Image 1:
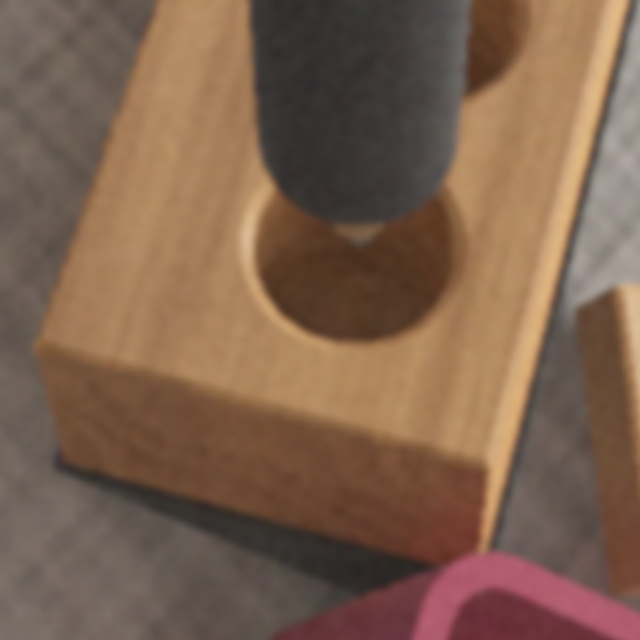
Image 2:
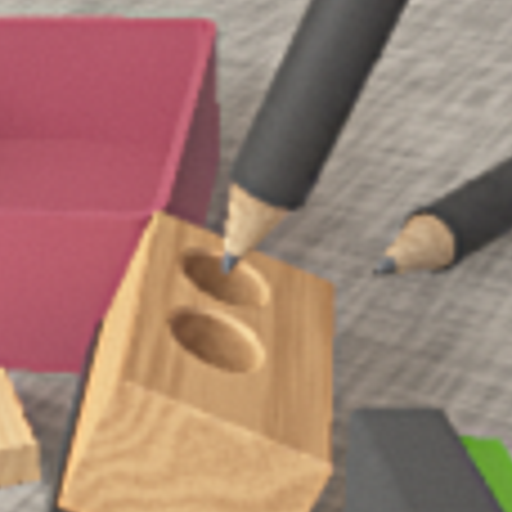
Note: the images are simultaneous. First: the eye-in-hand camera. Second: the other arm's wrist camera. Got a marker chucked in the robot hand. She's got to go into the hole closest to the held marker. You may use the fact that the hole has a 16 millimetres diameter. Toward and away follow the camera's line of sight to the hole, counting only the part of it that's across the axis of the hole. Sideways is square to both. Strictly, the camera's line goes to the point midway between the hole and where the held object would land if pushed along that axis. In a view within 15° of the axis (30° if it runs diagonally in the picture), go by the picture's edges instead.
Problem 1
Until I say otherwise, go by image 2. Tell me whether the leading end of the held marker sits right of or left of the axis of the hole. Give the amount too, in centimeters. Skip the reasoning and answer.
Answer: left, 0.02 cm
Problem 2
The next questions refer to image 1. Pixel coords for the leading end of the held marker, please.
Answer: (357, 236)
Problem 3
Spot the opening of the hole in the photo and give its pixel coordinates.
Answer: (354, 243)
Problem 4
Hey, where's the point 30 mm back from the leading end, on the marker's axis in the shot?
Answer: (358, 61)
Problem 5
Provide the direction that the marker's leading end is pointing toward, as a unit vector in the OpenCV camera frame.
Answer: [0.00, 0.51, 0.86]
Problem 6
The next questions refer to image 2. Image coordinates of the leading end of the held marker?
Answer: (225, 271)
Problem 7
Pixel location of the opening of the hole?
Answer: (224, 276)
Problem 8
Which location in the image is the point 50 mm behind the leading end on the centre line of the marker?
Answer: (343, 32)
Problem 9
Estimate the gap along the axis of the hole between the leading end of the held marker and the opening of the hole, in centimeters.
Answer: 0.13 cm
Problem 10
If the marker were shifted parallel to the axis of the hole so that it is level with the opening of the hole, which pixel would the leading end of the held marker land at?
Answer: (222, 276)
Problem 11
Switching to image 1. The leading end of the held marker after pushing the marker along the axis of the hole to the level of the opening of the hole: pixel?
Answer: (357, 242)
